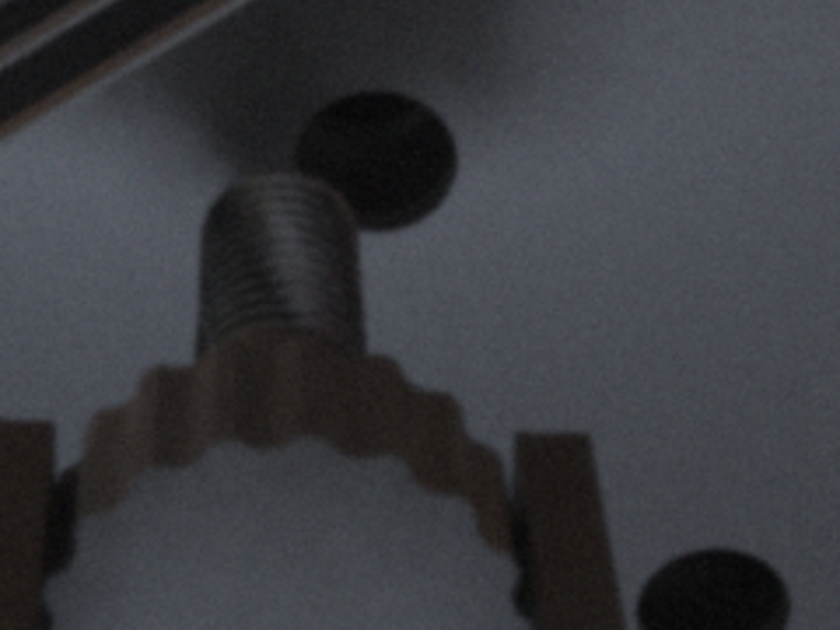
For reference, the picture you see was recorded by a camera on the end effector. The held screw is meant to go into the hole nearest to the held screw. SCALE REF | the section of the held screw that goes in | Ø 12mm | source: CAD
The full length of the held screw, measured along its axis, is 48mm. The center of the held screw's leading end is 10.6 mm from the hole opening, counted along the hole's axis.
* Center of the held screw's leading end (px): (279, 236)
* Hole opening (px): (375, 162)
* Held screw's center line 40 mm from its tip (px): (283, 568)
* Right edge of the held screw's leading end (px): (357, 233)
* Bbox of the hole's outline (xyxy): [293, 90, 457, 233]
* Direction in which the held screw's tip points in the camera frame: [0.04, -0.36, 0.93]
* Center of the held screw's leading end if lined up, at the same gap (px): (382, 236)
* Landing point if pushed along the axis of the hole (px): (277, 163)

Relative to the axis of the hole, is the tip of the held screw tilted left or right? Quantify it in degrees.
Right, 0.4°

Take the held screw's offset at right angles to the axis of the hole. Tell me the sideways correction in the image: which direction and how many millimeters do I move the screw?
Right, 7.5 mm

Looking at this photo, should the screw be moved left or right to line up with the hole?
It should be moved right.

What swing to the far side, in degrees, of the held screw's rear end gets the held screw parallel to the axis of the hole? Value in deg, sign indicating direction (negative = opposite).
2.1

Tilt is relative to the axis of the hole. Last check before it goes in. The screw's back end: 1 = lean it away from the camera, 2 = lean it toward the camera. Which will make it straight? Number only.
1
